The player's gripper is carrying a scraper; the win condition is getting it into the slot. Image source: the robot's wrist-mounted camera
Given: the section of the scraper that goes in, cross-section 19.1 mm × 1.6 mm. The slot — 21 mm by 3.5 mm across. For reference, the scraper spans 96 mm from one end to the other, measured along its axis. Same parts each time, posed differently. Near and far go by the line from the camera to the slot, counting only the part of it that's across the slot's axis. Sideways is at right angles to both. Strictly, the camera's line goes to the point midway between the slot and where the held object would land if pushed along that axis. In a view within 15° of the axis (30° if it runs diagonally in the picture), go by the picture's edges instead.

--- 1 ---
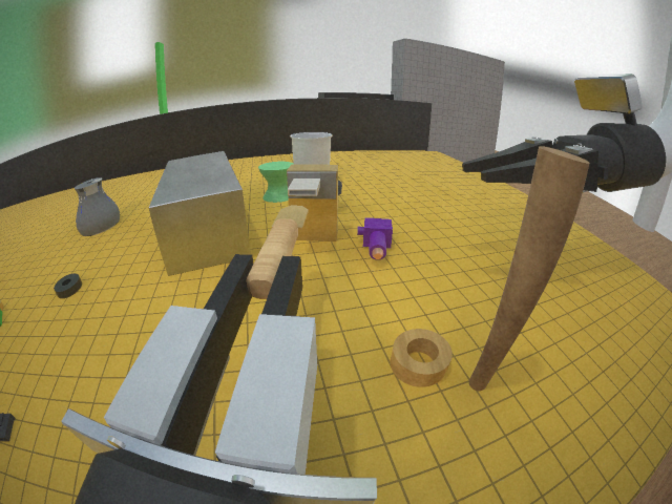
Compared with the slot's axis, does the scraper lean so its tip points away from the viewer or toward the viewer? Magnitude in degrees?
0°
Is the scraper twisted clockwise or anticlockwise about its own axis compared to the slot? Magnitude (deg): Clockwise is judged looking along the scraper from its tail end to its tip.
0°

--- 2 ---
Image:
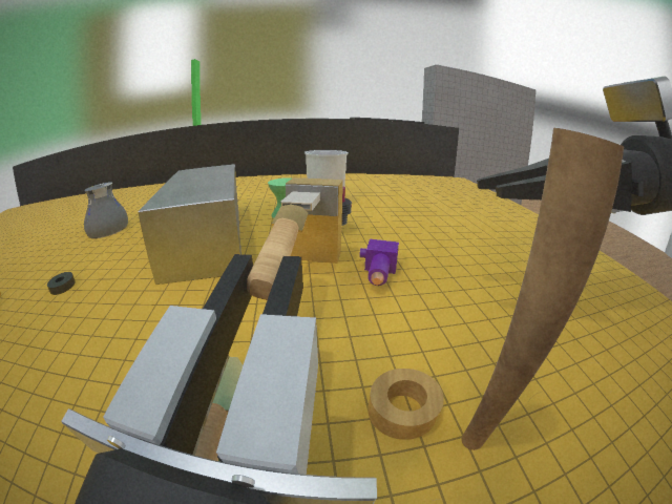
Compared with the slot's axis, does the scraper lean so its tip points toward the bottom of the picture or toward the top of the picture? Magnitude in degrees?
up, 5°
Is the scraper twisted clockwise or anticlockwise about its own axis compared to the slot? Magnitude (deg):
clockwise, 14°

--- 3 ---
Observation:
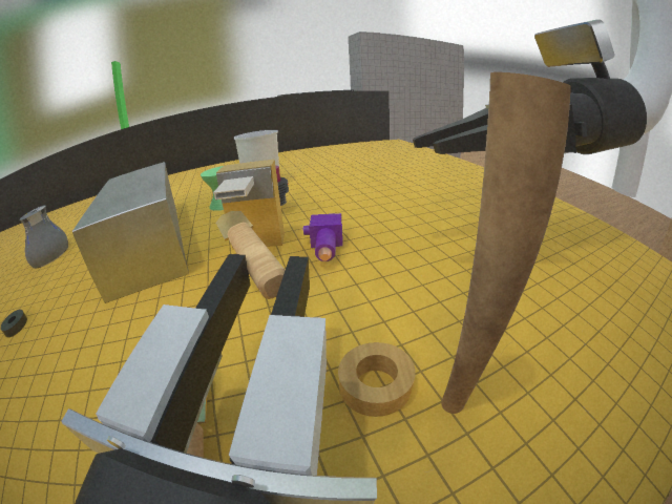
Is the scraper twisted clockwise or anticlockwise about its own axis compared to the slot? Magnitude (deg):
anticlockwise, 9°

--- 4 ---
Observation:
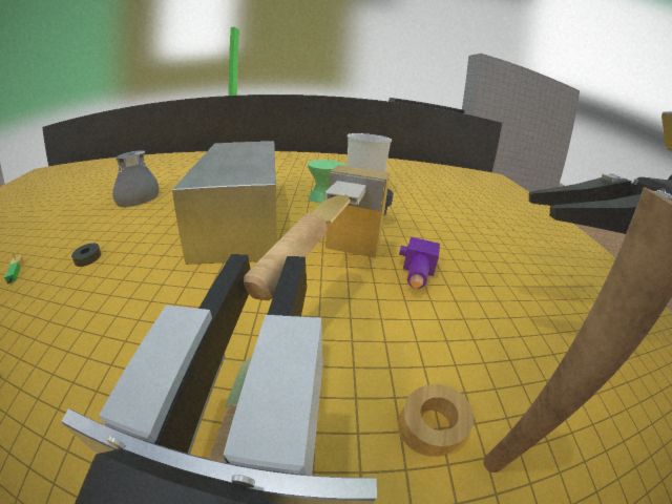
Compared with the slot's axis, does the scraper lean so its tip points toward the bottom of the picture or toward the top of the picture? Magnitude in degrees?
up, 9°
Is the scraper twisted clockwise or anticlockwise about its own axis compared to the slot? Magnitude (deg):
anticlockwise, 18°

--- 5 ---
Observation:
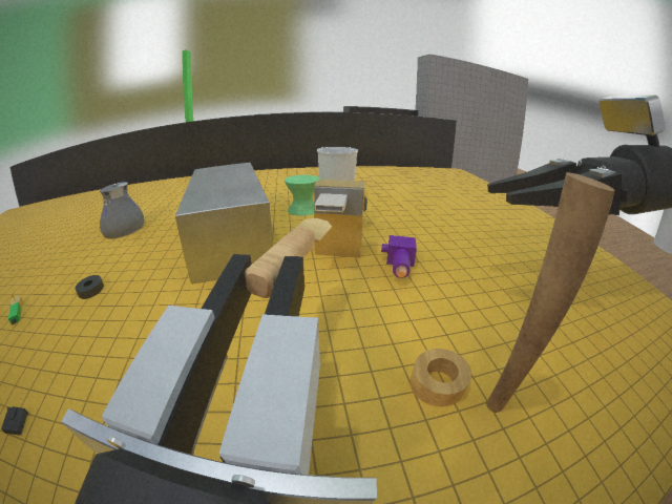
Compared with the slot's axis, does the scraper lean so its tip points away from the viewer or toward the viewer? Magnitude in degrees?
away, 1°
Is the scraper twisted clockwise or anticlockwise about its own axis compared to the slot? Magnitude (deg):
clockwise, 10°

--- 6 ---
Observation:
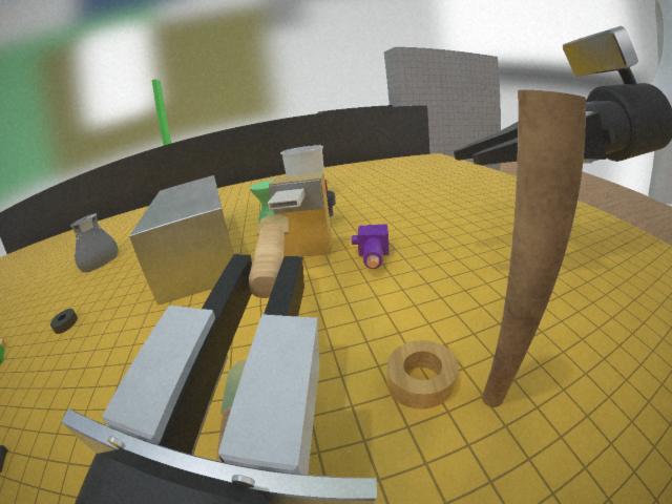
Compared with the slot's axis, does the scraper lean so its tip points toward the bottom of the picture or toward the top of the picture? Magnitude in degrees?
down, 1°
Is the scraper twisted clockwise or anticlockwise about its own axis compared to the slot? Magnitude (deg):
clockwise, 7°
